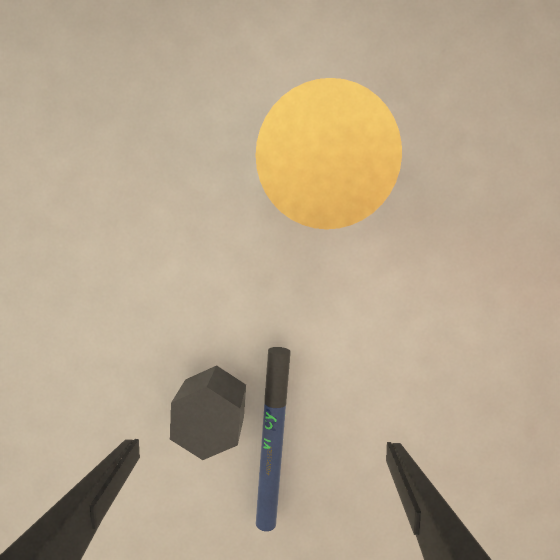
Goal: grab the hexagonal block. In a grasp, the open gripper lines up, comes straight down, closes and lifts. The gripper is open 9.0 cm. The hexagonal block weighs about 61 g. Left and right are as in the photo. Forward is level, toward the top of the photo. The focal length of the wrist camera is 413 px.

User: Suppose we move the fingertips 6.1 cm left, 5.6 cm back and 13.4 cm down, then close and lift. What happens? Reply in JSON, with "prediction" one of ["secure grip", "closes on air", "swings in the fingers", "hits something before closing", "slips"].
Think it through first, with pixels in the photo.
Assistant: Open fingertips: (126, 410) and (252, 412)
Their height above the table: 1.8 cm
Way in: clear.
The fingers overlap it by 1.9 cm from their tips.
Width at the pads: 4.5 cm
Once gripped, the pads press on it head-on.
Weight: about 61 g
Center of mass: (210, 410), 0.1 cm horizontally from the middle of where it's gripped
The pads can hold that.
Answer: {"prediction": "secure grip"}

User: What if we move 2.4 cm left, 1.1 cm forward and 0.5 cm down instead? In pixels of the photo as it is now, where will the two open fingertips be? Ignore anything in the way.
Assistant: (78, 413) and (318, 416)

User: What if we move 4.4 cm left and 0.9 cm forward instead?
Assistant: (18, 422) and (264, 425)
